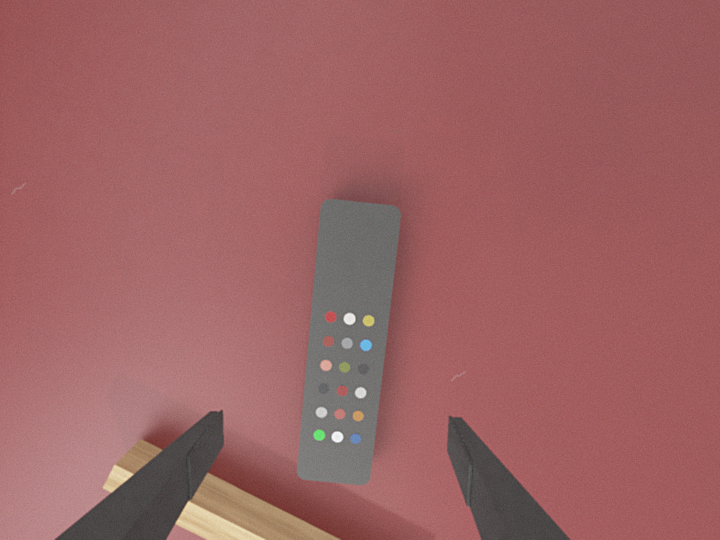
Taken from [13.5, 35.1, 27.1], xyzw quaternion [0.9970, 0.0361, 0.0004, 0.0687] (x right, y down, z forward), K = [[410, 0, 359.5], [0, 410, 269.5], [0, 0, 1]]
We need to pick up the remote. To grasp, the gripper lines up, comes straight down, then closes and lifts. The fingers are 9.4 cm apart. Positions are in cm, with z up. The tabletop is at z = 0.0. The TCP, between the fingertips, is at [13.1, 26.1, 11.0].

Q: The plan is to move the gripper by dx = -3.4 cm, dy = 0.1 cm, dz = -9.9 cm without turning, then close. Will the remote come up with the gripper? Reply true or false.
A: false
